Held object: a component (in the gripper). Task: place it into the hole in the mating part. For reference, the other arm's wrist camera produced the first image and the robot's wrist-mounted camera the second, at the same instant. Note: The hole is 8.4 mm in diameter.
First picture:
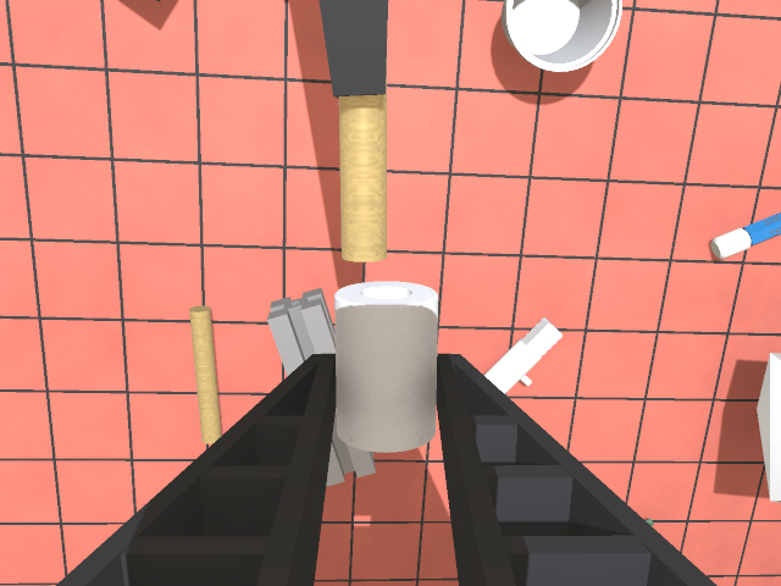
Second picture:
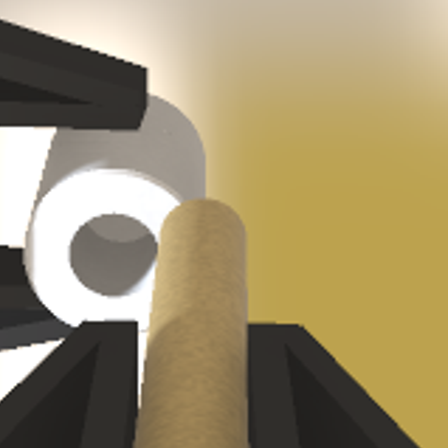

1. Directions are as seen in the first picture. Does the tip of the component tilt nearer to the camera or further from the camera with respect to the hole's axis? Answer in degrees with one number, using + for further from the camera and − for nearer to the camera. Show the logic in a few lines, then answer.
If it were straight, the component would be seen about 79° from end-on
It's seen about 78° from end-on
Its back end leans 79 - 78 = 1° nearer to the camera, so its tip points further from the camera
So: 1

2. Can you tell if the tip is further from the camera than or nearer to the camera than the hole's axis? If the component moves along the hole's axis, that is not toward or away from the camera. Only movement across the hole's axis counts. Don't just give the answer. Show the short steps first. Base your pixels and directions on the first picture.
The first picture: tip at (364, 257), hole at (386, 292)
The second picture: tip at (202, 238), hole at (114, 255)
Let g be the gap along the axis, d the offset away from the first picture's camera, and s the offset to the right in the first picture
s ≈ -3.6 mm
In the first picture it looks 6.0 mm out along the axis: 0.97 g + 0.24 d = 6.0
In the second picture it looks 7.6 mm across the axis (right is positive): 0.99 d + 0.12 s = 7.6
Solving: g = 4.2 mm, d = 8.1 mm
So: Further
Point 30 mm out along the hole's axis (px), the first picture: (386, 99)
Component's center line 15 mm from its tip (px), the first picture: (363, 168)
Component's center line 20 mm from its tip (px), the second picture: (197, 338)
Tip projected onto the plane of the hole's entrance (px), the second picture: (203, 220)
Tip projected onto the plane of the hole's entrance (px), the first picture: (364, 281)
